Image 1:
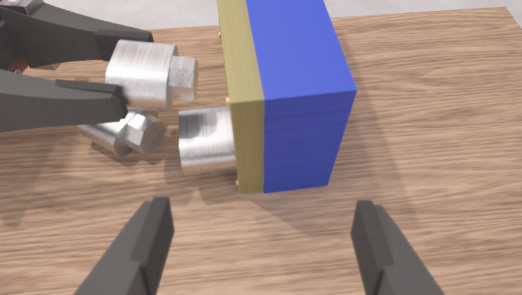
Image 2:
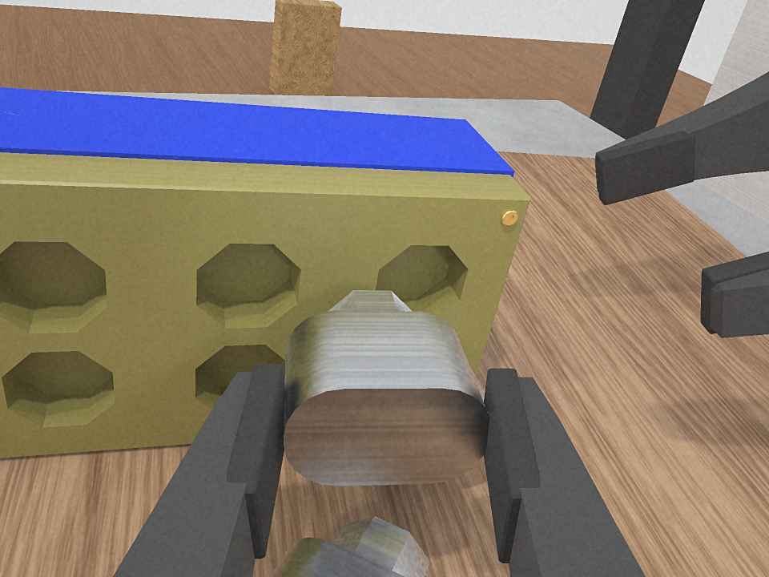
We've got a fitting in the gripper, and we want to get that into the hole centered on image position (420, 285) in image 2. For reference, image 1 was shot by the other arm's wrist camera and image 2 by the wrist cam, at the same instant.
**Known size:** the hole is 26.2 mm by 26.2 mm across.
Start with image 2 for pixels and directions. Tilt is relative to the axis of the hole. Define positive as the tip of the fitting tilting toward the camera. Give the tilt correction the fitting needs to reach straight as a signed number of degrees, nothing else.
10
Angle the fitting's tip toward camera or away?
toward
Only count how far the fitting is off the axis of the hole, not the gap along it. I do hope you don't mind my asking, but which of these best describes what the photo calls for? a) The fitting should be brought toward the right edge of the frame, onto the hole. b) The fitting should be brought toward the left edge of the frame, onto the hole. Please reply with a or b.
a
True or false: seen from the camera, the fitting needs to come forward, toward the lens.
False
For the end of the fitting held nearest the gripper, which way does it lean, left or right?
left
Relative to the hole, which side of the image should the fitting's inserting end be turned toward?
Left
